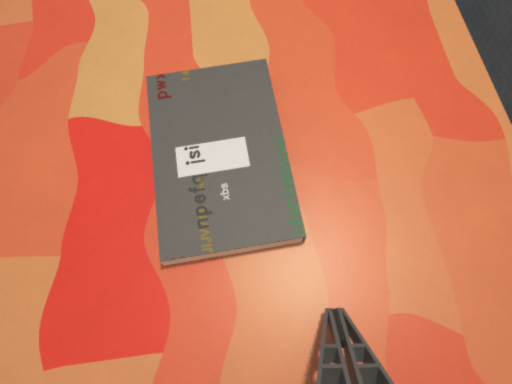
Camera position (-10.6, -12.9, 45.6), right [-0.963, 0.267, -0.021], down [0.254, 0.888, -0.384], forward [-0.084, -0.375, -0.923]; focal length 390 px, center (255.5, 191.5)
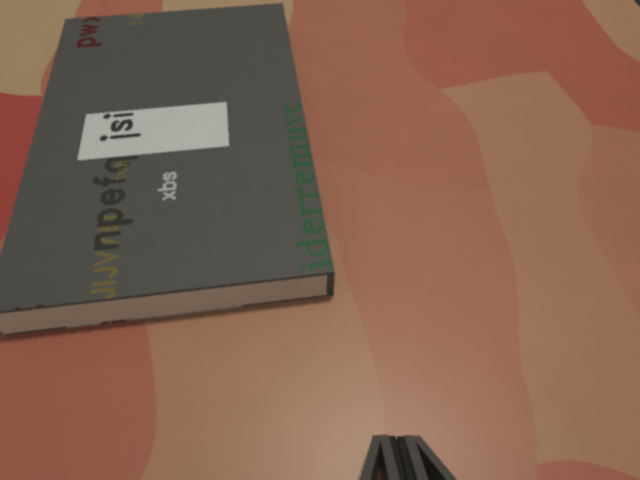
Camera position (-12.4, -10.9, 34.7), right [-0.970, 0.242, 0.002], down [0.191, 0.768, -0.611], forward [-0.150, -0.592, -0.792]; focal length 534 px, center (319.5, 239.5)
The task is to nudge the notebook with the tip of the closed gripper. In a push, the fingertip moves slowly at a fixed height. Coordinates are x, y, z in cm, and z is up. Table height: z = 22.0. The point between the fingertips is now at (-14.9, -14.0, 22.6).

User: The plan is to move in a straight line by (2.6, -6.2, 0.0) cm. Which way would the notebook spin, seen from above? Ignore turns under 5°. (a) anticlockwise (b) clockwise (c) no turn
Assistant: c

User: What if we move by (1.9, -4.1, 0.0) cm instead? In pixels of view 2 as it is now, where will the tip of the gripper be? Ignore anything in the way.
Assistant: (273, 309)
